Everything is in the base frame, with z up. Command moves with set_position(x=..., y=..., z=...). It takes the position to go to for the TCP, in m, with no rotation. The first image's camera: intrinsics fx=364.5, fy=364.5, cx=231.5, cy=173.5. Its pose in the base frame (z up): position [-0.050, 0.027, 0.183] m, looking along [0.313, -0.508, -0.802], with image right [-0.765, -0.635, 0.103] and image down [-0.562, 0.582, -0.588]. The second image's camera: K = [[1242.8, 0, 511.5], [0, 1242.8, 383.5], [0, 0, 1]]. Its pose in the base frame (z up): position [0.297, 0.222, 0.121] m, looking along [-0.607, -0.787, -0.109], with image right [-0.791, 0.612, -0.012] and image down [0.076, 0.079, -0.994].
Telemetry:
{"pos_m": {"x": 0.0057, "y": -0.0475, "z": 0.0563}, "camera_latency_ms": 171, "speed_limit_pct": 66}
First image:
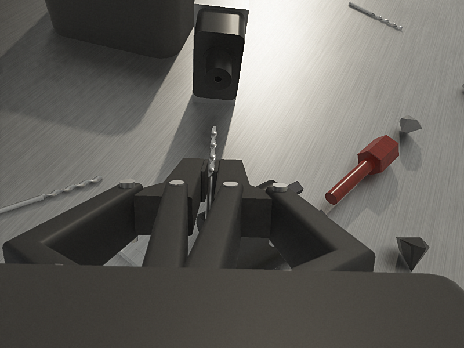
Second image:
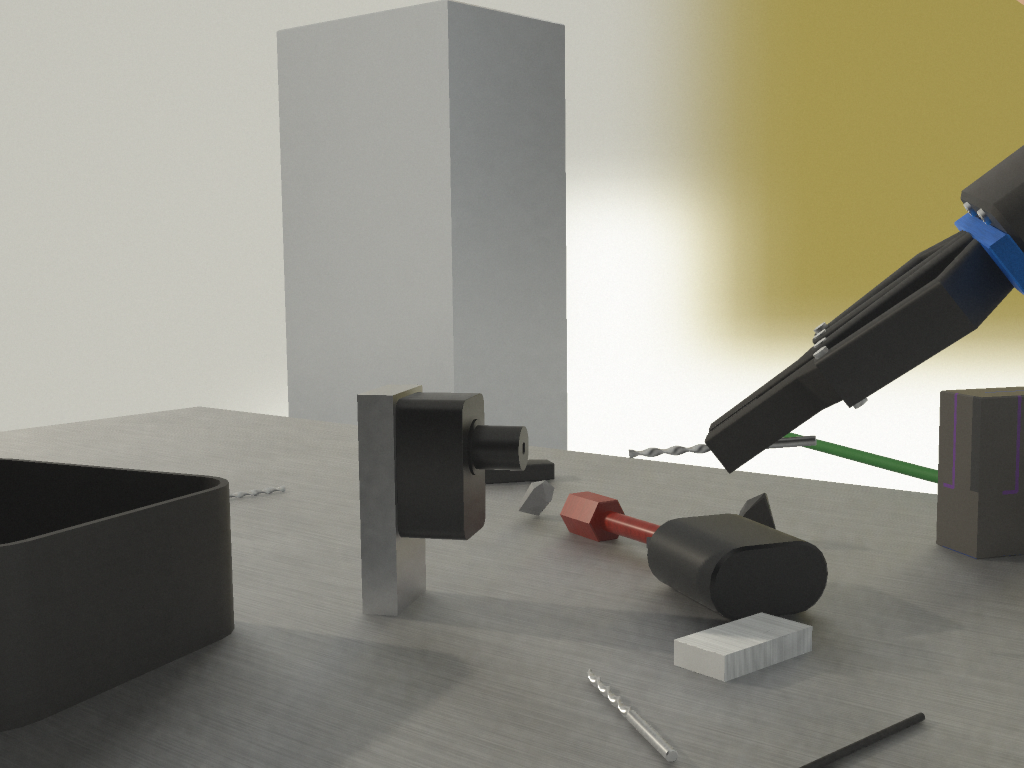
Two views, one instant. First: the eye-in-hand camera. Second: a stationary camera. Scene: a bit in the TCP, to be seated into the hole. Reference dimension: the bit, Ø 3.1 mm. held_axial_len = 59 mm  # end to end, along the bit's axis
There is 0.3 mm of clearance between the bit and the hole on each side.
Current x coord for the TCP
0.0057 m
